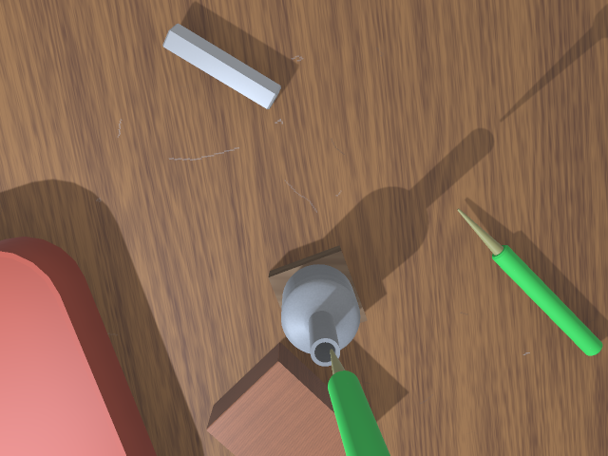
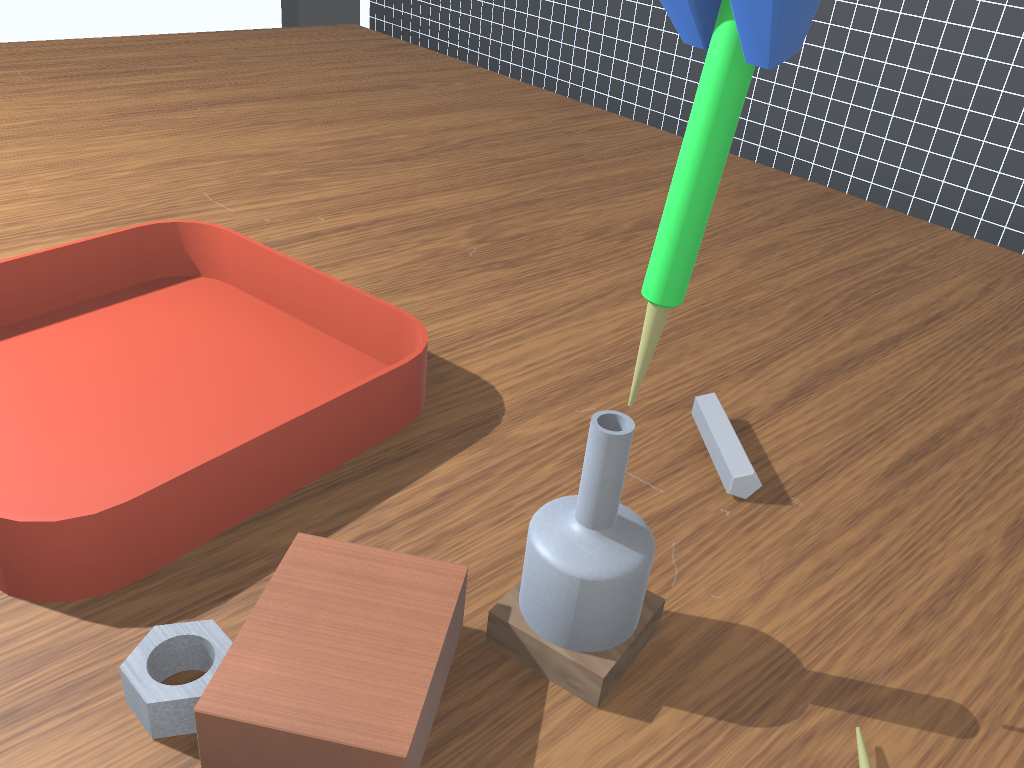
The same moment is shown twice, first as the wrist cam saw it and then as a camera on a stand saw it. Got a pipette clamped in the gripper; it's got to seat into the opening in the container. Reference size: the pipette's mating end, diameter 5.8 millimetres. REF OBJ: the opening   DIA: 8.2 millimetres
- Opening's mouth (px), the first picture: [325, 352]
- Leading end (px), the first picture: [331, 350]
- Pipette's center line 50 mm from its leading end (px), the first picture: [353, 413]
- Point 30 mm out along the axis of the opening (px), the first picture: [330, 389]
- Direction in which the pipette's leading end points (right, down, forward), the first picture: [-0.07, -0.13, 0.99]
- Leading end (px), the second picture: [630, 405]
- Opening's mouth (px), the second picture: [612, 422]
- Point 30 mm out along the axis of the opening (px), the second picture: [632, 318]
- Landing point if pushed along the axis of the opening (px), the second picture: [626, 423]
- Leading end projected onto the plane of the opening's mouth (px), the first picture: [330, 344]

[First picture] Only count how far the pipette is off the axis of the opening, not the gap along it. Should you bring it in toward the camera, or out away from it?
Out away from it

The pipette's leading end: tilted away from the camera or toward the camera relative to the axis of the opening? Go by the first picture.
Away

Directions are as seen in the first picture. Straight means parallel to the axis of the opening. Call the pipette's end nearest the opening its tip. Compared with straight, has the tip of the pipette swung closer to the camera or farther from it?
farther

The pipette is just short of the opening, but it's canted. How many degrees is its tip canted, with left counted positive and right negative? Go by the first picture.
+4°

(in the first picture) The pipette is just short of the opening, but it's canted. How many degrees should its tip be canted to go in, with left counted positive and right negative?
-4°

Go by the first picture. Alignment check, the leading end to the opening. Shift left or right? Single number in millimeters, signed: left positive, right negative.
+2.4

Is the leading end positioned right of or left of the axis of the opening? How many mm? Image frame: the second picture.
Right, 3.5 mm

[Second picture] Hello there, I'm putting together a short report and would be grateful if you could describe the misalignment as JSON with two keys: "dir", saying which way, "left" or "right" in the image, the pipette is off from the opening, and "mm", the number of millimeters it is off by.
{"dir": "right", "mm": 3.5}
